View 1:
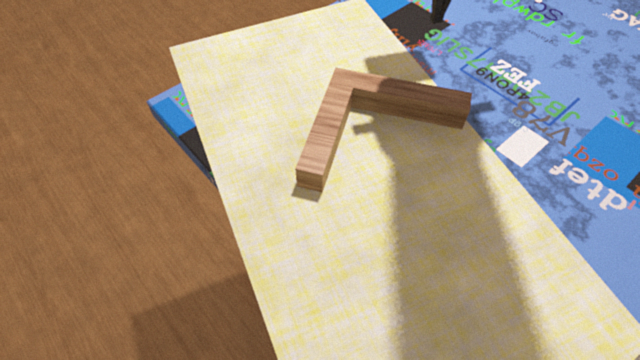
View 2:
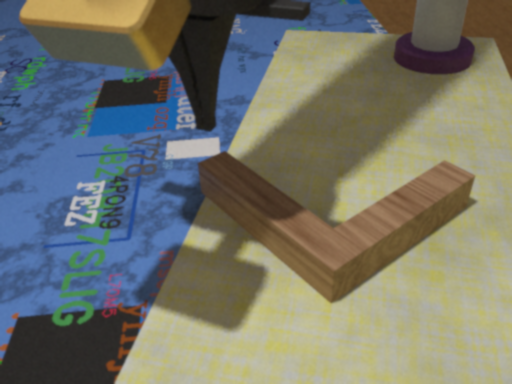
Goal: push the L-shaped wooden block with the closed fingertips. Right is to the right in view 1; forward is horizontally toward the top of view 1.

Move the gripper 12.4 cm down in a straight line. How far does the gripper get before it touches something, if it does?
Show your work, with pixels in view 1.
Path of the gripper's tip: [436, 21] to [413, 110]
Height above the table: 9.2 cm to -3.2 cm
After 9.3 cm, a finger hits the table at [413, 90].
Answer: About 9.3 cm
